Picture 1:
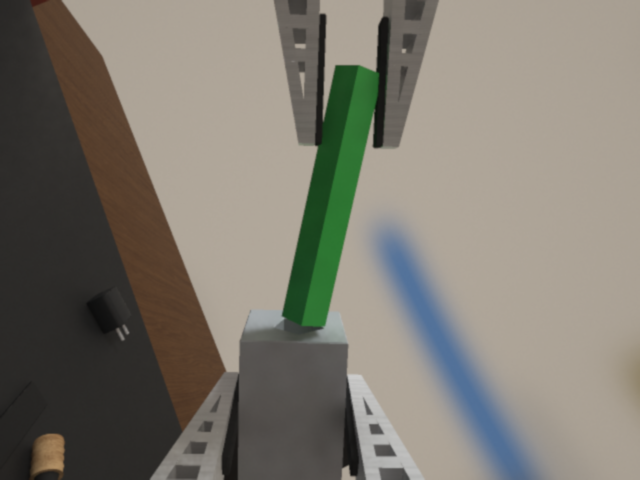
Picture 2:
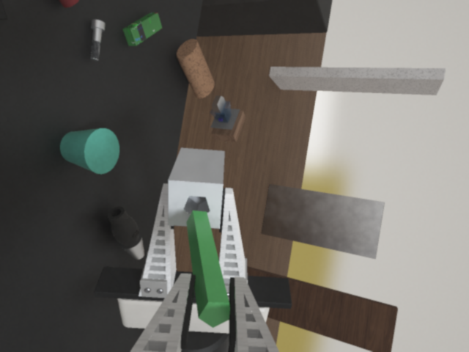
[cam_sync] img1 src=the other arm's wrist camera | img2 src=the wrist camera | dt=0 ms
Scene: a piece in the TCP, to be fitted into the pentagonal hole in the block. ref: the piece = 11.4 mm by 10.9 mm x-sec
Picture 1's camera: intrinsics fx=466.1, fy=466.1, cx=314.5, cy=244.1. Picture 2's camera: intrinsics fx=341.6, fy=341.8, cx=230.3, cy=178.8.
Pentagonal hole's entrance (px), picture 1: [298, 325]
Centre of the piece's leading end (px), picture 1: [304, 319]
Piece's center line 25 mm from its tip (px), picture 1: [324, 225]
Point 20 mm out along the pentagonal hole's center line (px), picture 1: [301, 252]
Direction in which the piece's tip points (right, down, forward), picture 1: [-0.21, 0.97, 0.11]
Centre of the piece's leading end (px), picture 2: [198, 219]
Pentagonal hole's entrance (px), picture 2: [196, 206]
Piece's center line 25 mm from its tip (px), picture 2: [203, 248]
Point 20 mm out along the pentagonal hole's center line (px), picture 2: [192, 228]
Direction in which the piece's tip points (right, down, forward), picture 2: [-0.18, -0.39, 0.90]
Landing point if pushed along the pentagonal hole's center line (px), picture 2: [198, 216]
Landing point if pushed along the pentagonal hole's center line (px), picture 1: [303, 332]

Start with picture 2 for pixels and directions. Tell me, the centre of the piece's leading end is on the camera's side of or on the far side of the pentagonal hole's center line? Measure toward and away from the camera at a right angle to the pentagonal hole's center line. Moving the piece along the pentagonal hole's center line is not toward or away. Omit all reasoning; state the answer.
Far side

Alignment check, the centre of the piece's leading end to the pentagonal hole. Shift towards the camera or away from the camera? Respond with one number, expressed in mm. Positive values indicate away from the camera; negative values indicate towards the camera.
-5.3

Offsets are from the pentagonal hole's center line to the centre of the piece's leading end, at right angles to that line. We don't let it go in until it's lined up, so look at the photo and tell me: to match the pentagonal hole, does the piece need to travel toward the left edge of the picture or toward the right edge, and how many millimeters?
Toward the left edge, 1.9 mm

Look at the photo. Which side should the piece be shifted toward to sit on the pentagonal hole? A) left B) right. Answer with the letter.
A

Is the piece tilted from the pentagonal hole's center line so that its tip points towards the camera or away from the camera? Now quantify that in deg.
3.5° away

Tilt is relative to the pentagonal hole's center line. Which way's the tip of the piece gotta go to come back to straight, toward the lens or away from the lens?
Toward

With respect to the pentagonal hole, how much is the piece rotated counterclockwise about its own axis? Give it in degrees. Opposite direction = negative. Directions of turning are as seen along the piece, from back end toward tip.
-7.2

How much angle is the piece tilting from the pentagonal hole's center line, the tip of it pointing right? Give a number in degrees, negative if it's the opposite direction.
-10.0

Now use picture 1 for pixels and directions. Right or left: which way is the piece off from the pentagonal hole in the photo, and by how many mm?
Right, 1.4 mm

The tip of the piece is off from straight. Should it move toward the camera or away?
away

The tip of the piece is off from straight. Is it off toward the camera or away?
toward

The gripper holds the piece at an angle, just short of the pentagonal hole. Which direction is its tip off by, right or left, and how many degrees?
Left, 10.2 degrees

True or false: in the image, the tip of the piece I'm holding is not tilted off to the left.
False
